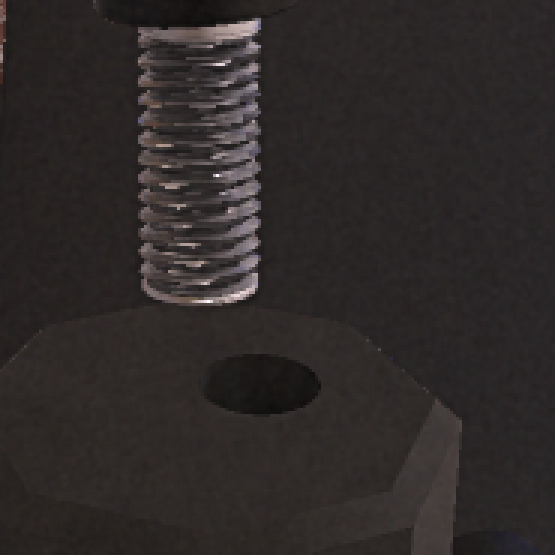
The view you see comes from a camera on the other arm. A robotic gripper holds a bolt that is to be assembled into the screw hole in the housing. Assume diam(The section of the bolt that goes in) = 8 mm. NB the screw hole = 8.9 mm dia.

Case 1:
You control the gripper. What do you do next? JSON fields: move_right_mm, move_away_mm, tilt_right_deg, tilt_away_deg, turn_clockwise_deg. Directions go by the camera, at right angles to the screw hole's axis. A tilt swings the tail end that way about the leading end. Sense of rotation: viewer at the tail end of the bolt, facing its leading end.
{"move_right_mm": 4.2, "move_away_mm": 6.1, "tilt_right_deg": 1, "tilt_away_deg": -6, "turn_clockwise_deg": 0}

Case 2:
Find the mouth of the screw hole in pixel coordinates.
(258, 383)

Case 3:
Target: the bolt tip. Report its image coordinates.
(199, 287)

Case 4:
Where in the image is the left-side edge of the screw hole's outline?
(197, 382)

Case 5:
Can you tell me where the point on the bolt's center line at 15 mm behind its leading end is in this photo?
(198, 66)

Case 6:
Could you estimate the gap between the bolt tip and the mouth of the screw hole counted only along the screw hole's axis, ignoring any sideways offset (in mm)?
11 mm

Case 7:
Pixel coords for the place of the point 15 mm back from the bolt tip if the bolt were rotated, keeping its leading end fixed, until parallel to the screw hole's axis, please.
(201, 73)

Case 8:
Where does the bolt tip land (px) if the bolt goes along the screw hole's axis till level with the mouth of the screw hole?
(198, 426)
